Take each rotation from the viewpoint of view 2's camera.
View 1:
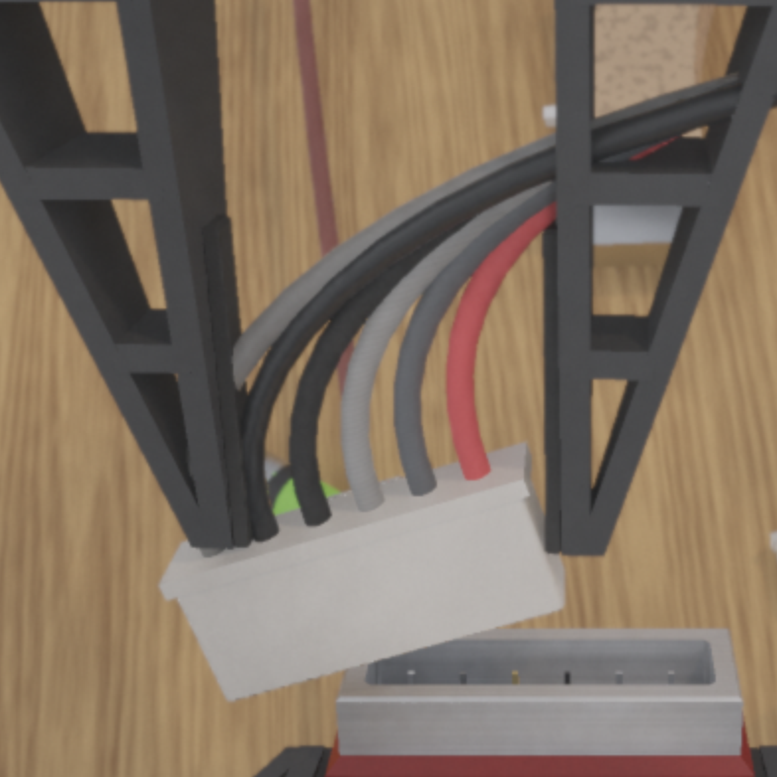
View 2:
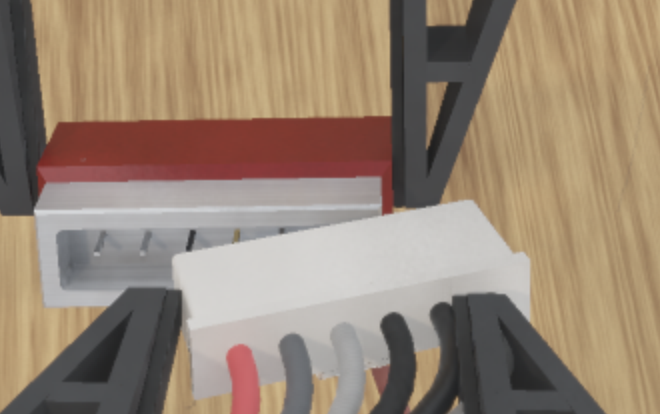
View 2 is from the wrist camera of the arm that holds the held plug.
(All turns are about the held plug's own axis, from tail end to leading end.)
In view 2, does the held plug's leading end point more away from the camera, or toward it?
Away
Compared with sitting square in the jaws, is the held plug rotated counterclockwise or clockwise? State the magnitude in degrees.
Counterclockwise, 3°
